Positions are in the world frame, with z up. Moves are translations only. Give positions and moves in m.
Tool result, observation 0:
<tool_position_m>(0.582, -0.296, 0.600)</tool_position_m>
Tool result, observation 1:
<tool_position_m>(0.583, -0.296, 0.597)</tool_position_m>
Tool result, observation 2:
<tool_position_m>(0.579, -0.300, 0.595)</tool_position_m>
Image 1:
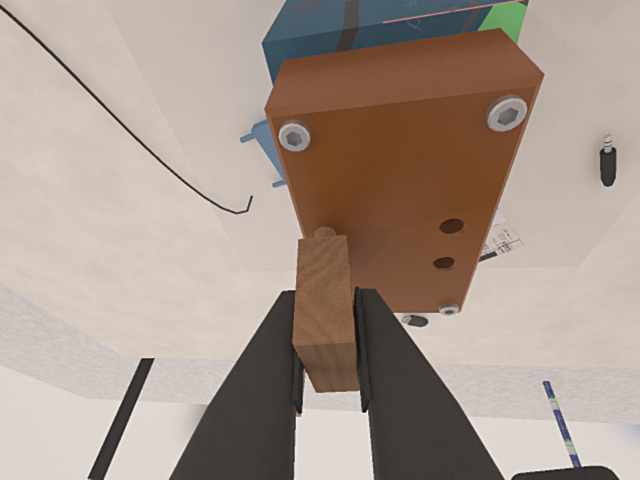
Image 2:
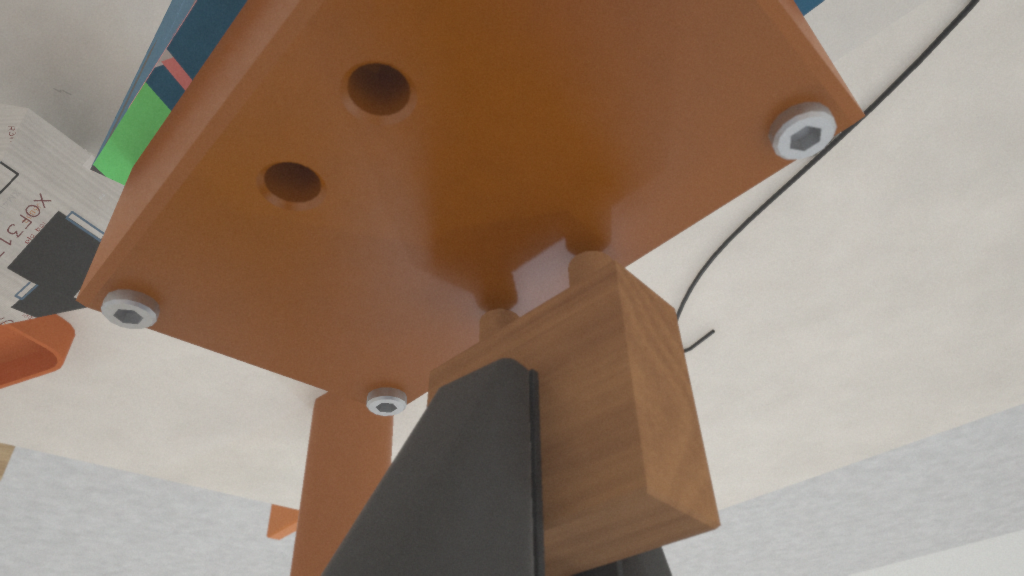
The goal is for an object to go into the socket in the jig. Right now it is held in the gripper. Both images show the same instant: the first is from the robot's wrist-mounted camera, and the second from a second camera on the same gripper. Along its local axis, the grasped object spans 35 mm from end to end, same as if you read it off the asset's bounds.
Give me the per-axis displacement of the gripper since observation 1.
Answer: (-0.004, -0.004, -0.002)

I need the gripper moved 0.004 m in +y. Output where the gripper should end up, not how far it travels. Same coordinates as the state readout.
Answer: (0.579, -0.296, 0.595)

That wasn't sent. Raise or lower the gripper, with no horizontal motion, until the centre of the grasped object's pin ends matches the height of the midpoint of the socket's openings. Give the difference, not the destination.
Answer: (0.000, 0.000, -0.001)
